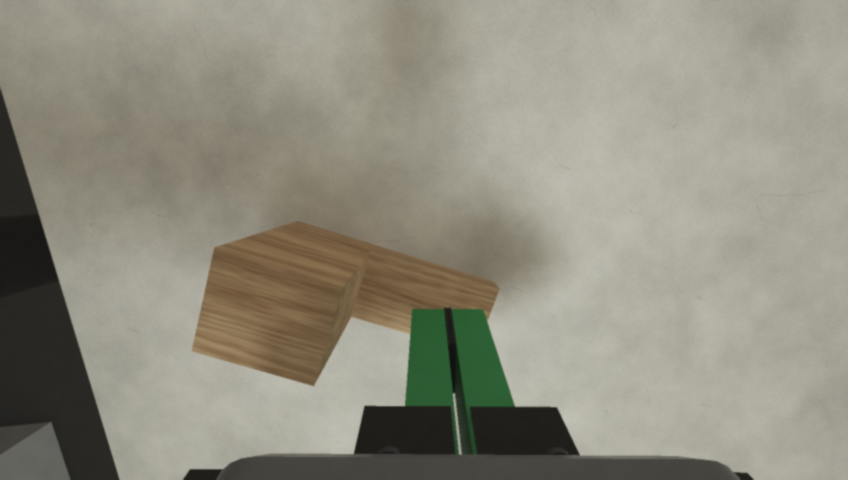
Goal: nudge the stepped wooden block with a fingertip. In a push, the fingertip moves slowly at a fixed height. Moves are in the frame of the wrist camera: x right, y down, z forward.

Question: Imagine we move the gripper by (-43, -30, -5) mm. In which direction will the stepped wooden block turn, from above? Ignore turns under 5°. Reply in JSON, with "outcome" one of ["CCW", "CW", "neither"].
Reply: {"outcome": "CCW"}

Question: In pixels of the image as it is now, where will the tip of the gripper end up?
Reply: (346, 263)

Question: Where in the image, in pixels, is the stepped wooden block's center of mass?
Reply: (333, 289)
